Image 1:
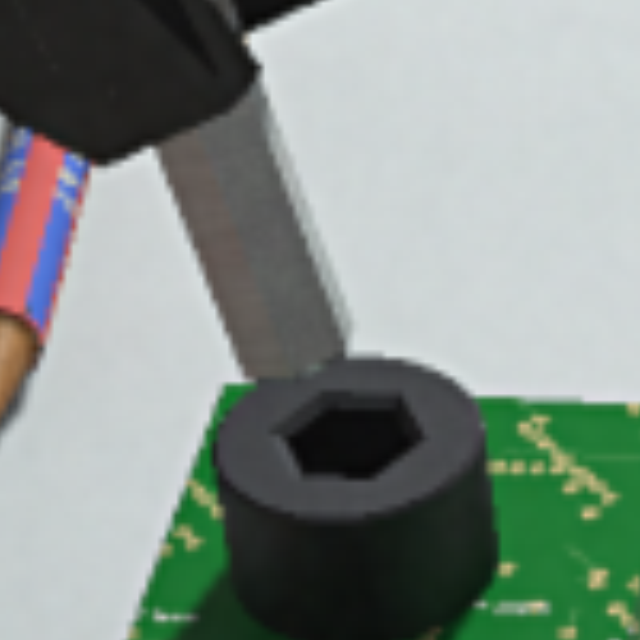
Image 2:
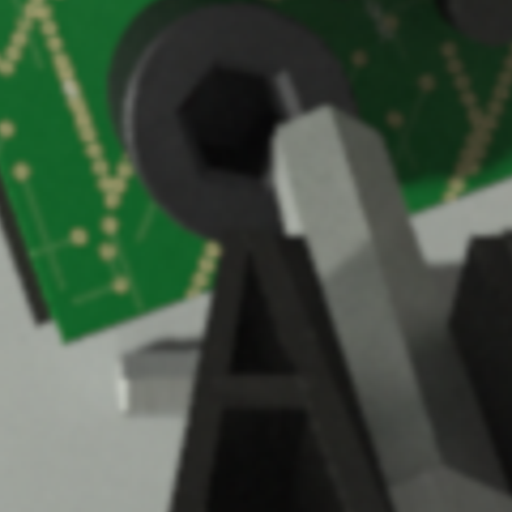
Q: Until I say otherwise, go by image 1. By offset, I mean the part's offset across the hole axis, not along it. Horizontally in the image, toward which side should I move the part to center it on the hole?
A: The right.
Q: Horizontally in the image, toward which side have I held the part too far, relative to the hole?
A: The left.
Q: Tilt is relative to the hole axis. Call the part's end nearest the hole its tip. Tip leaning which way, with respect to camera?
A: Toward the camera.
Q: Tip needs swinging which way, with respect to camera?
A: Away from the camera.
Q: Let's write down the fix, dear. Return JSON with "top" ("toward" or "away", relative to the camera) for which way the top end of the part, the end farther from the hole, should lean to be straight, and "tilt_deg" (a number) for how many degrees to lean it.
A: {"top": "toward", "tilt_deg": 17}
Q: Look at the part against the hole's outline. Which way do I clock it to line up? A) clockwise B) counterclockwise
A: B
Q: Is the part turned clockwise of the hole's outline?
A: Yes.
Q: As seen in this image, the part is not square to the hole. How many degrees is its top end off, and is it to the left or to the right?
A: 12 degrees, to the left
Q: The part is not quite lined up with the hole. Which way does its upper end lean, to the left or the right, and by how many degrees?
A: To the left, 12°
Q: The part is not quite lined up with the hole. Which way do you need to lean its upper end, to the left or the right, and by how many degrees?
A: To the right, 12°
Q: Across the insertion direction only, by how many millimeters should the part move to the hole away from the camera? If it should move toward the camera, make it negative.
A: +3.4 mm
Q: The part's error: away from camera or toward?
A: Toward the camera.
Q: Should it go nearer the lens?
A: No
